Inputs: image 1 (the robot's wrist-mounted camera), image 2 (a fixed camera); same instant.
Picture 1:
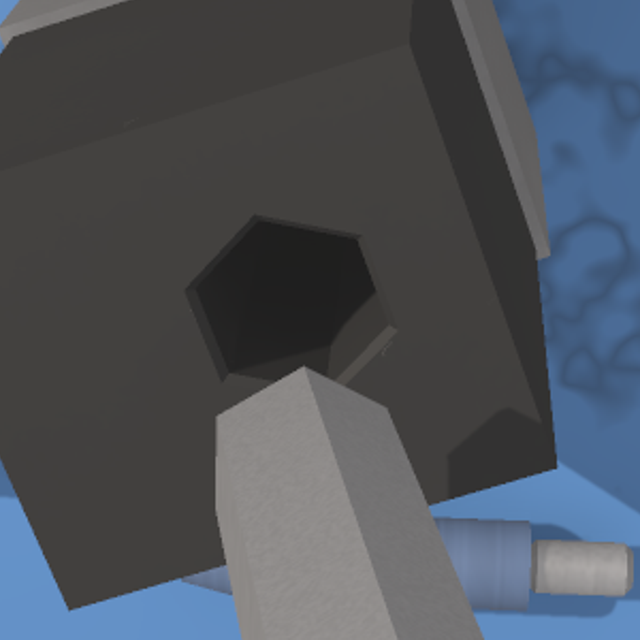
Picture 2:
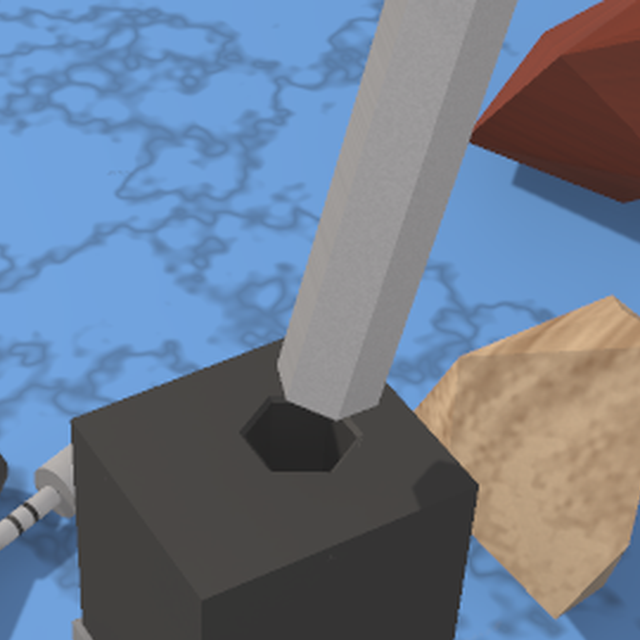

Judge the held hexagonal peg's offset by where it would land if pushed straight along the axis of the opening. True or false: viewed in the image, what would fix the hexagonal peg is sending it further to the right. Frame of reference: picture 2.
False
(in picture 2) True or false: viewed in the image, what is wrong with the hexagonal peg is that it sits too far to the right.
True
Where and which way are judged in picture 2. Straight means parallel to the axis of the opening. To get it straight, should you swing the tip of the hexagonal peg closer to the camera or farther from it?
farther
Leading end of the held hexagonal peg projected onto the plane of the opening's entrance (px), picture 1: (312, 371)
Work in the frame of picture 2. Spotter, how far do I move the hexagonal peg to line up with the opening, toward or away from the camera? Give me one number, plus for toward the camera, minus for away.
-4 mm
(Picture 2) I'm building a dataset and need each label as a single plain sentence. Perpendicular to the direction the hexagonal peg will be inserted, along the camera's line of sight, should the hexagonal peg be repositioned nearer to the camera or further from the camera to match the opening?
It should be repositioned further from the camera.
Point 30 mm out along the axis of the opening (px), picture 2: (314, 226)
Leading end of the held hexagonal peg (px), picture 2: (325, 388)
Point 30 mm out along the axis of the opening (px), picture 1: (243, 565)
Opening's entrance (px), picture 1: (291, 310)
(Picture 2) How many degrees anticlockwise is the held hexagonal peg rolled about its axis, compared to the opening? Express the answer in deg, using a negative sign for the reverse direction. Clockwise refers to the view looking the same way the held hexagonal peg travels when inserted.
-21
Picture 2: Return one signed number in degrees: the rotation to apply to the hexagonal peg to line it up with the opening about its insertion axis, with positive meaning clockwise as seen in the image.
-21
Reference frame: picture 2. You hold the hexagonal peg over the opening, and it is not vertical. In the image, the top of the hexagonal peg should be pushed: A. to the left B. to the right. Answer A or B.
A
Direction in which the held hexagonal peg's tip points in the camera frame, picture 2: [-0.15, 0.71, 0.69]
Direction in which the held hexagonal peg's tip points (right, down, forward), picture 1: [-0.23, -0.26, 0.94]
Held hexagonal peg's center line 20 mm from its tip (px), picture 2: (374, 237)
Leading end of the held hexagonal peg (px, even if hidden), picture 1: (299, 453)
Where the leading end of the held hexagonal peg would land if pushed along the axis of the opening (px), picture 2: (320, 458)
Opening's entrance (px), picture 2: (300, 433)
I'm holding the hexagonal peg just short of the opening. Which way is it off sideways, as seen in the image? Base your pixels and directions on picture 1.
Right.
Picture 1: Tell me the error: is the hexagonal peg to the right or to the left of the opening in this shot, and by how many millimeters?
To the right, 2 millimeters
